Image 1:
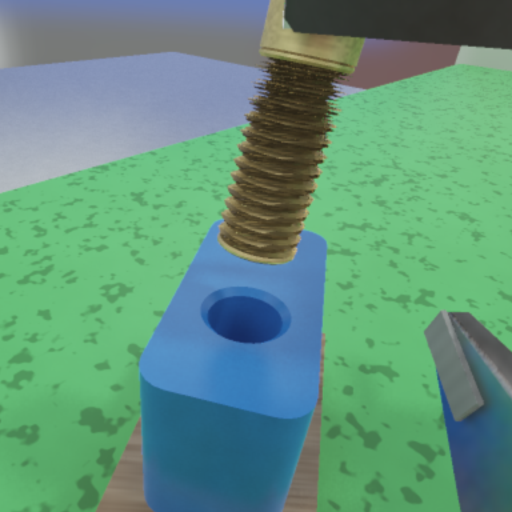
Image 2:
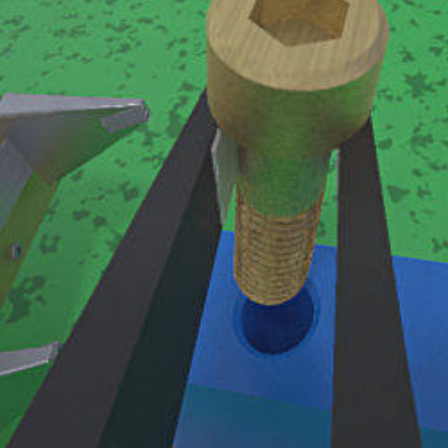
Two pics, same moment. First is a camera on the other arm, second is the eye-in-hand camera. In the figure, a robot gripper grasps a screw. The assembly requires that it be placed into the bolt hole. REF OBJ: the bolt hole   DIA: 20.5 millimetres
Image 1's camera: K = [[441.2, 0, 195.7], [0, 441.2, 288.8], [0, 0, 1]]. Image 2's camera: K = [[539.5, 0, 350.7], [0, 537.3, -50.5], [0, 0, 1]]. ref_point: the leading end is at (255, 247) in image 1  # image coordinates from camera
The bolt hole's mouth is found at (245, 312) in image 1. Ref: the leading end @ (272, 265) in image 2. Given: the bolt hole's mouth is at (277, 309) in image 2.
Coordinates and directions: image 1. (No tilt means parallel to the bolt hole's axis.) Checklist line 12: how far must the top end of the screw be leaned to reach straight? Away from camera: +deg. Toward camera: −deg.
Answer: -8°
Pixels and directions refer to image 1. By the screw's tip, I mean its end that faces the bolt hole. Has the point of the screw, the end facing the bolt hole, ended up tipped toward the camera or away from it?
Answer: Toward the camera
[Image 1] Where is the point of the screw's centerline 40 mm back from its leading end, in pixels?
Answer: (304, 67)
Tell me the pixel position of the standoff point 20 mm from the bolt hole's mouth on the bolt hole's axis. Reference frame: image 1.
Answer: (255, 248)
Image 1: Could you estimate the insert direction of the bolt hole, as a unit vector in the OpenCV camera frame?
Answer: [-0.05, 0.81, 0.58]
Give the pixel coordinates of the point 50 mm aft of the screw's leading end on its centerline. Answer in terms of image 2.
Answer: (284, 150)
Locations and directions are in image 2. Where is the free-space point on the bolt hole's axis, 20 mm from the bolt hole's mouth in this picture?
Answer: (272, 265)
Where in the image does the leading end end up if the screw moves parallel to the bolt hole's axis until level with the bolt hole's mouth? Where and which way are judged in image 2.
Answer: (277, 309)
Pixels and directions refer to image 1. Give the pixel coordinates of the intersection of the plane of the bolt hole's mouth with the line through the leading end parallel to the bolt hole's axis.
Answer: (245, 312)
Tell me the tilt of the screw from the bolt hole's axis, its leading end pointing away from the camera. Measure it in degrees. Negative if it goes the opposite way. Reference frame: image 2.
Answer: +9
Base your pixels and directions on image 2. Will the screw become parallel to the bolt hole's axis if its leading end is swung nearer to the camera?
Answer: Yes
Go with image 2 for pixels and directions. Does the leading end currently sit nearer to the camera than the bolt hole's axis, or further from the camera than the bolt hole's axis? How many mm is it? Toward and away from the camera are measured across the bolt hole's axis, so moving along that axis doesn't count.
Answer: 0.0 mm
